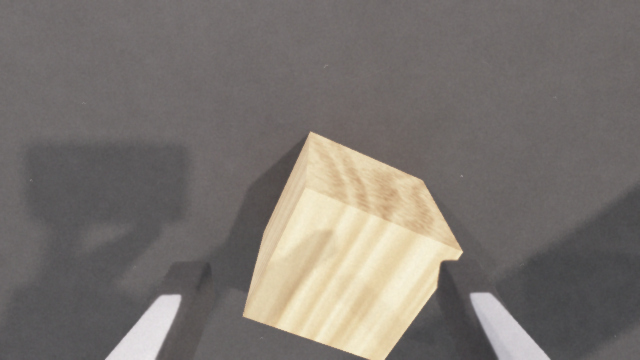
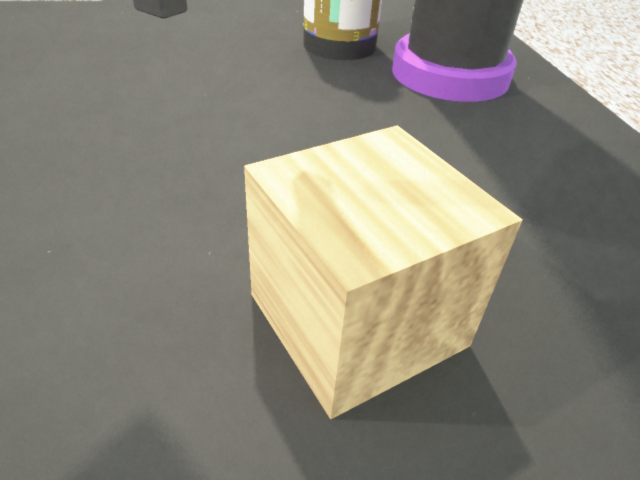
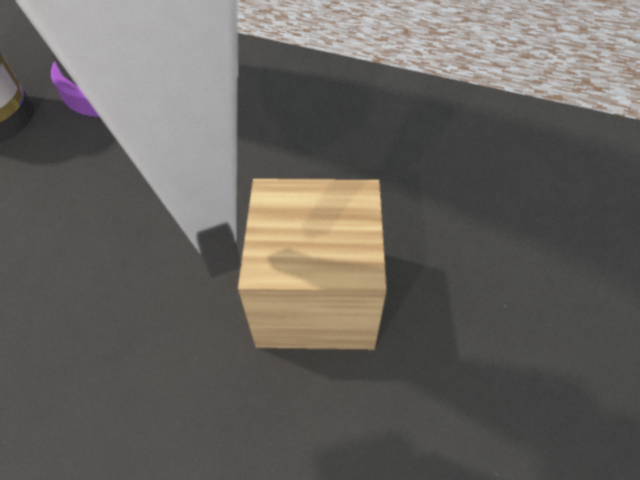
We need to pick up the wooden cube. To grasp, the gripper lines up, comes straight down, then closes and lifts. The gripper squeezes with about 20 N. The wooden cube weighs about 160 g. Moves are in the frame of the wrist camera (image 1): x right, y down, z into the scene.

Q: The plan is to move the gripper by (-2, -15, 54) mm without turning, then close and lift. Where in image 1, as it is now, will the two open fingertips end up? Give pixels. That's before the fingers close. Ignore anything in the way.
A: (250, 200) and (385, 198)

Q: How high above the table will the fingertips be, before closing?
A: 62 mm

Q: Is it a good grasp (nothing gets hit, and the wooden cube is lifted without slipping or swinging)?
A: No.

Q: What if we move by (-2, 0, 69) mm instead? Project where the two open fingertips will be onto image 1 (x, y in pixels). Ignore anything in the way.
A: (255, 235) and (377, 234)

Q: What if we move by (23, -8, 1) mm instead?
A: (319, 244) and (540, 242)
